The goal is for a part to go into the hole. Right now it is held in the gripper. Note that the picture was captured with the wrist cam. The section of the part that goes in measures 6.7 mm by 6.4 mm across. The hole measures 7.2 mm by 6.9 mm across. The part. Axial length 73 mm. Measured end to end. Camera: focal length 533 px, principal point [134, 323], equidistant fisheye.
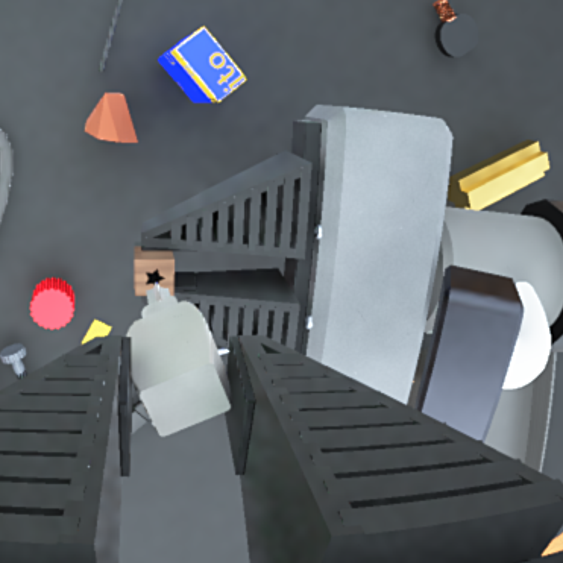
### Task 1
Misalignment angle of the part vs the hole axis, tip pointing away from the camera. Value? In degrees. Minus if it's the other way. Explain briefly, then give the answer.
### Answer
If it were straight, the part would be seen about 21° from end-on
It's seen about 15° from end-on
Its tail end leans 21 - 15 = 6° toward the camera, so its tip points away from the camera
=> 6
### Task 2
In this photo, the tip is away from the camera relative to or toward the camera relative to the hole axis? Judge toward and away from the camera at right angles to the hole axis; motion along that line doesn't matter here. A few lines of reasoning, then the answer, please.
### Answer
Tip at [157, 292], hole at [154, 278]
Gap along the axis ≈ 21.7 mm
Pushed straight in, it lands at [154, 270]
Its miss has a component of 7.9 px toward the camera
Scale that way ≈ 2.76 px/mm
Offset = 7.9 / 2.76 = 2.9 mm
=> Toward
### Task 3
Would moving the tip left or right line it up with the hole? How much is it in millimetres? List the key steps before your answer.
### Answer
Tip at [157, 292], hole at [154, 278]
Gap along the axis ≈ 21.7 mm
Pushed straight in, it lands at [154, 270]
Its miss has a component of 1.1 px right
Scale that way ≈ 2.92 px/mm
Offset = 1.1 / 2.92 = 0.4 mm
=> Left, 0.4 mm
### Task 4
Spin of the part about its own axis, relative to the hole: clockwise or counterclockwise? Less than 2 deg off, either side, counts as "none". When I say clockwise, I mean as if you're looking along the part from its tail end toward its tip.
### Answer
Counterclockwise
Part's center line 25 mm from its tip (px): [163, 317]
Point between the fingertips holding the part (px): [179, 372]
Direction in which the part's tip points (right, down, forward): [-0.03, -0.31, 0.95]
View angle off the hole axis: 19 deg
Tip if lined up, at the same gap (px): [157, 301]
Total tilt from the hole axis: 6 deg
